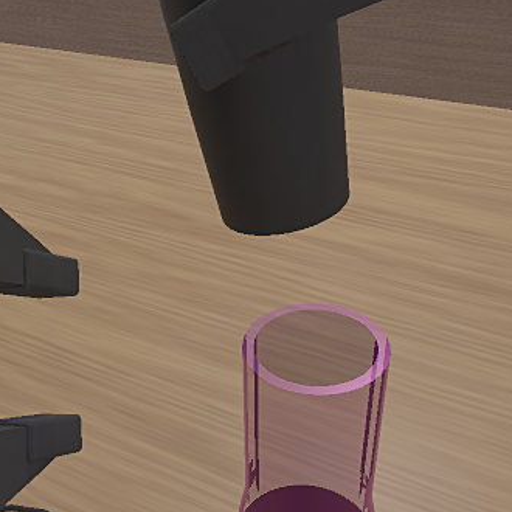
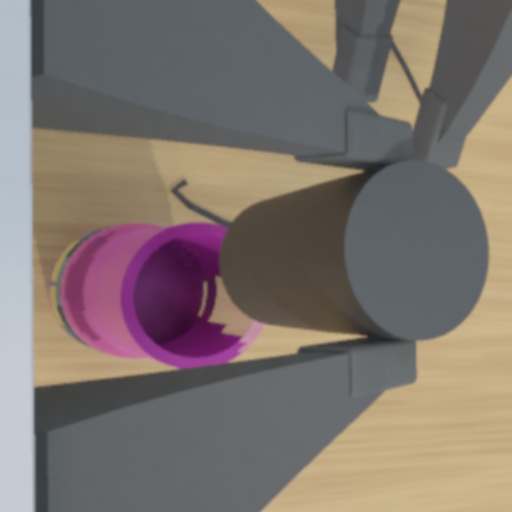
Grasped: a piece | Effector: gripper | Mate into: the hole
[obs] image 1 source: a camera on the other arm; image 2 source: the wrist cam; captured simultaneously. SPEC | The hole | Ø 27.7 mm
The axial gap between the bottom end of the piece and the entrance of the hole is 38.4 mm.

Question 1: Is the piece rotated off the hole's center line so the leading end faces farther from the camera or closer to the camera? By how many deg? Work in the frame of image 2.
10 deg closer
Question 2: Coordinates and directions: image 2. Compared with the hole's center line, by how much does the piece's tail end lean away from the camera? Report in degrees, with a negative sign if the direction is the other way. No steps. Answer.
10
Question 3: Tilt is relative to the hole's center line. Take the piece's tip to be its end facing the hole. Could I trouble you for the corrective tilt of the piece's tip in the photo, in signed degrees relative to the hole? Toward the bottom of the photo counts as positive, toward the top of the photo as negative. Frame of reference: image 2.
-2°
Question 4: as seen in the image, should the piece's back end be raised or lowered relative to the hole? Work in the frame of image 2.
it should be lowered.
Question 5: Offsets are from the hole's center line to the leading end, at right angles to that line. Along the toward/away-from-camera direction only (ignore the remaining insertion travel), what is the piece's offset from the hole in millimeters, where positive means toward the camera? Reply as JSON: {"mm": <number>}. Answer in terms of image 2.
{"mm": -4.8}
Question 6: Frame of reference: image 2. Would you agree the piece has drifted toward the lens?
No
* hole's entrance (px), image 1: (315,345)
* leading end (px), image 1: (284,203)
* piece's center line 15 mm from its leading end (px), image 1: (270,128)
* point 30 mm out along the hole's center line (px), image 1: (321,229)
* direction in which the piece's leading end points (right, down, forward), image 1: [0.25, 0.80, 0.55]
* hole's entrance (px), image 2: (199,295)
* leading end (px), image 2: (279,262)
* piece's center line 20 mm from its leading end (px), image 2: (336,257)
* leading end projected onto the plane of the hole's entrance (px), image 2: (222,263)
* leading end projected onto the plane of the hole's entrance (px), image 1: (281,358)
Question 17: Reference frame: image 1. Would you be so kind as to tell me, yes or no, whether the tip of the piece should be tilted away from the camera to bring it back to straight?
Yes
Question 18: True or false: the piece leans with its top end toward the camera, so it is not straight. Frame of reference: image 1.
False
